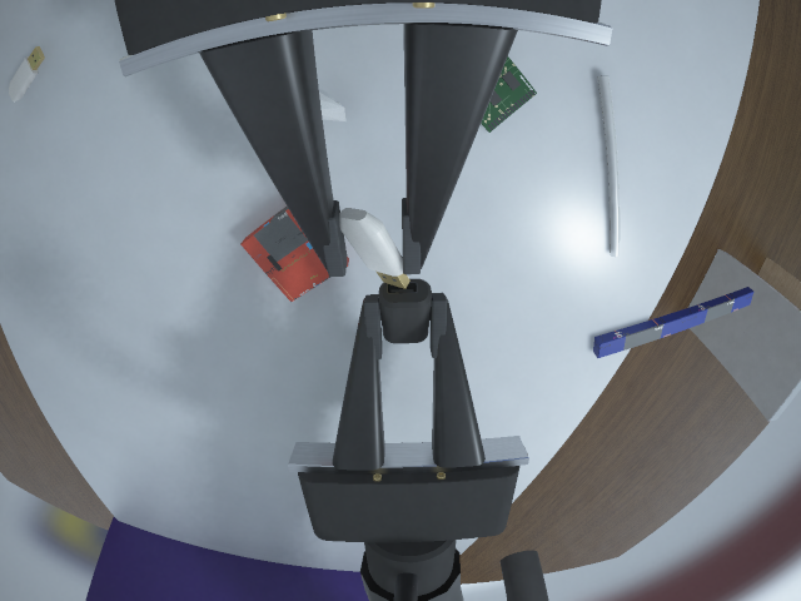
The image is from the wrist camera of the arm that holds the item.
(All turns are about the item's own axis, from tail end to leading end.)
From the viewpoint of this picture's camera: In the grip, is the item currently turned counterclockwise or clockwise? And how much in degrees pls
clockwise, 30.8°
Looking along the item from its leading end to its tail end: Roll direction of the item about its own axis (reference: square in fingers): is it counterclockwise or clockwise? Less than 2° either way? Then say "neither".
counterclockwise
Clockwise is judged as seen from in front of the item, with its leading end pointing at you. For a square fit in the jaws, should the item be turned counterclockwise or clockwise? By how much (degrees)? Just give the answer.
clockwise, 30.8°
